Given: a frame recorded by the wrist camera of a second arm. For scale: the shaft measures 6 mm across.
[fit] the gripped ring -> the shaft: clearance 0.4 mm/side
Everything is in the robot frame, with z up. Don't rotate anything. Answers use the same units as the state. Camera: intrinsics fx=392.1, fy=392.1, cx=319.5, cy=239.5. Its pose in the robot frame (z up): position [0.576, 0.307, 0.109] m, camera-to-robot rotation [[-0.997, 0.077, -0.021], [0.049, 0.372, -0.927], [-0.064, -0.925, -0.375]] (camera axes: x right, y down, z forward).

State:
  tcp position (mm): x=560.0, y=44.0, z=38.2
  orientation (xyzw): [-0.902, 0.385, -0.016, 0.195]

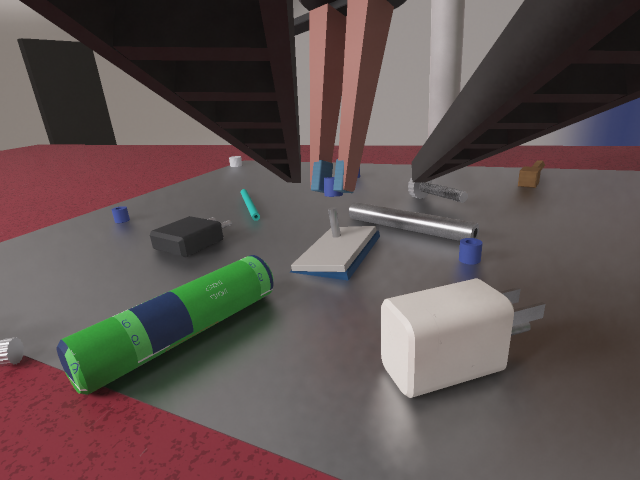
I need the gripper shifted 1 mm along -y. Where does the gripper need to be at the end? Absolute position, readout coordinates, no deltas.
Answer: x=560.0, y=43.0, z=38.2
